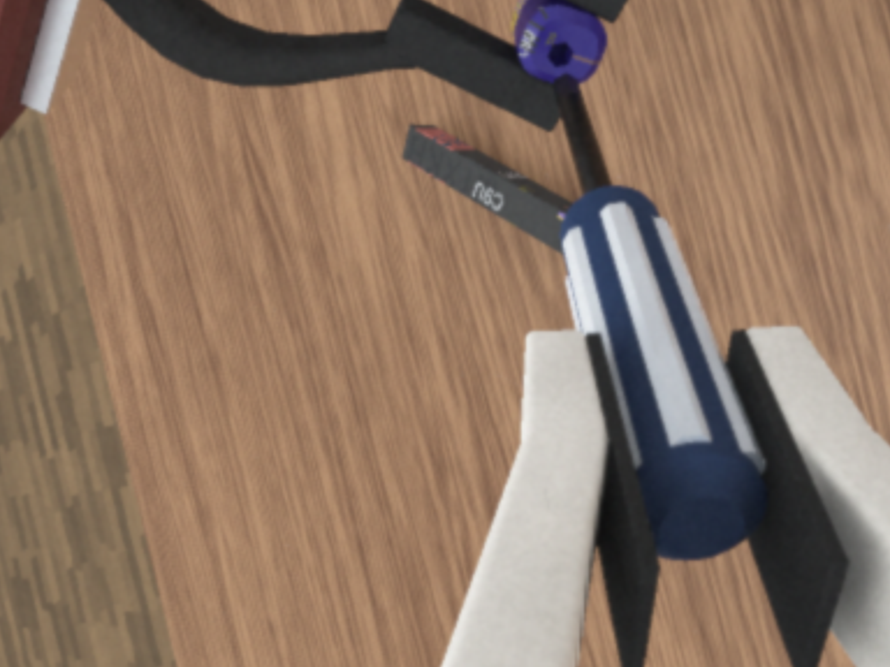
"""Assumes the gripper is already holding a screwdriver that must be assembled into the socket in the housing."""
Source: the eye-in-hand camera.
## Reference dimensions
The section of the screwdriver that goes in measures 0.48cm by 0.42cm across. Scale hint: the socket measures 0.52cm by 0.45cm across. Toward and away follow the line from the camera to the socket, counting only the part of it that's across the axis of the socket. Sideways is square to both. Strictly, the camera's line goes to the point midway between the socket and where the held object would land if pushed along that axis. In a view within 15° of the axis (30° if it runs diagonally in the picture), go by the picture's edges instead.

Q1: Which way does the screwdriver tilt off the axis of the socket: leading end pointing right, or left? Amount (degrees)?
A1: 1 degree right
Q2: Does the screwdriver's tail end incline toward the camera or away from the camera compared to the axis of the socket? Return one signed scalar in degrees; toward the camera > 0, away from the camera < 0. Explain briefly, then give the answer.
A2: If it were straight, the screwdriver would be seen about 23° from end-on
It's seen about 22° from end-on
Its tail end leans 23 - 22 = 1° toward the camera, so its leading end points away from the camera
Answer: 1
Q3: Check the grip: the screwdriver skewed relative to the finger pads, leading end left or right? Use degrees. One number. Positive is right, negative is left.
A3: 0
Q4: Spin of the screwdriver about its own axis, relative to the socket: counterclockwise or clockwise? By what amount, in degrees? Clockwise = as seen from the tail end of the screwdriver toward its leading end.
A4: 20 degrees counterclockwise
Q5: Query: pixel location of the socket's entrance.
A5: [560, 54]
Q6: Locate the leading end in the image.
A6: [565, 84]
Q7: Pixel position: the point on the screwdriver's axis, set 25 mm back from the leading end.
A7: [582, 139]
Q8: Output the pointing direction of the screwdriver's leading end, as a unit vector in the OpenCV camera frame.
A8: [-0.03, -0.61, 0.79]
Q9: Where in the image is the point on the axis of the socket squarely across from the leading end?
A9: [568, 76]
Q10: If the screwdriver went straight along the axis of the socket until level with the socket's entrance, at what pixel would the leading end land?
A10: [557, 63]
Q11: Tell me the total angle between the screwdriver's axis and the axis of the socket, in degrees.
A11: 2
